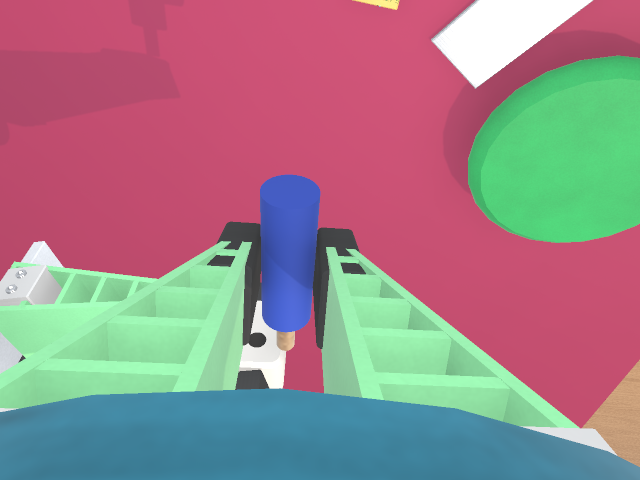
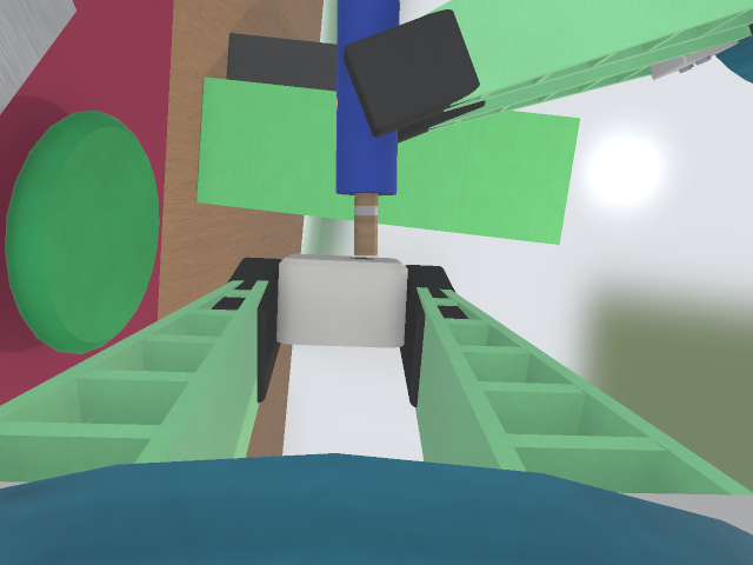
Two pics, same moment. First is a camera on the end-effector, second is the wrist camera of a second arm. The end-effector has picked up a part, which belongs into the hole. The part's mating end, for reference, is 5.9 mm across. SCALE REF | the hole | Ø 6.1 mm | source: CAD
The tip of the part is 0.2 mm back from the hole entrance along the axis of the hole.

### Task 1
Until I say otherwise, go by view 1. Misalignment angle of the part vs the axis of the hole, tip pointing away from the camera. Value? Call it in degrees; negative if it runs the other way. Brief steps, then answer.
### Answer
If it were straight, the part would be seen about 36° from end-on
It's seen about 38° from end-on
Its tail end leans 38 - 36 = 2° away from the camera, so its tip points toward the camera
Final answer: -2
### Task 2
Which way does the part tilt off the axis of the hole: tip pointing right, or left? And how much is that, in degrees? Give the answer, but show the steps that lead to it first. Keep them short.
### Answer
Tip at (285, 343)
50 mm back along its center line: (289, 224)
If it were straight, that would be at (288, 228)
The difference has a component of 1.4 px right
At about 3.85 px/mm, that's 1.4 / 3.85 = 0.4 mm
Its tail end leans asin(0.4 / 50) = 0° that way
Final answer: 0°
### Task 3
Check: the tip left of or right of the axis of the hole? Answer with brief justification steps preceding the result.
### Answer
Tip at (285, 343), hole at (257, 339)
Gap along the axis ≈ 0.2 mm
Pushed straight in, it lands at (285, 344)
Its miss has a component of 28.4 px right
Scale that way ≈ 3.07 px/mm
Offset = 28.4 / 3.07 = 9.3 mm
Final answer: Right
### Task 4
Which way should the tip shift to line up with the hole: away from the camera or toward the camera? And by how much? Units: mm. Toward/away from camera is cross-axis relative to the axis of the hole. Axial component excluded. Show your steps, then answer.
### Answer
View 1: tip at (285, 343), hole at (257, 339)
View 2: tip at (365, 255), hole at (361, 258)
Let g be the gap along the axis, d the offset away from view 1's camera, and s the offset to the right in view 1
s ≈ 9.3 mm
In view 1 it looks -1.9 mm out along the axis: 0.59 g + 0.81 d - 0.04 s = -1.9
In view 2 it looks 0.7 mm out along the axis: 1.0 g - 0.01 d + 0.05 s = 0.7
Solving: g = 0.2 mm, d = -2.0 mm
Final answer: 2.0 mm away
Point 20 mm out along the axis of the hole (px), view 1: (255, 299)
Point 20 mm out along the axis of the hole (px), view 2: (365, 171)
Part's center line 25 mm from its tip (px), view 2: (366, 153)
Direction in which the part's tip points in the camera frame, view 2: [-0.01, 1.00, 0.08]
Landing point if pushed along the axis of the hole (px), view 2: (365, 256)
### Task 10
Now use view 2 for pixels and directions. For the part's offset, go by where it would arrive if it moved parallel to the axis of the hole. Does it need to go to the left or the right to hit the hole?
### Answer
left
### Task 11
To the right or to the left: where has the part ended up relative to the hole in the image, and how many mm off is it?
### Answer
To the right, 0.9 mm
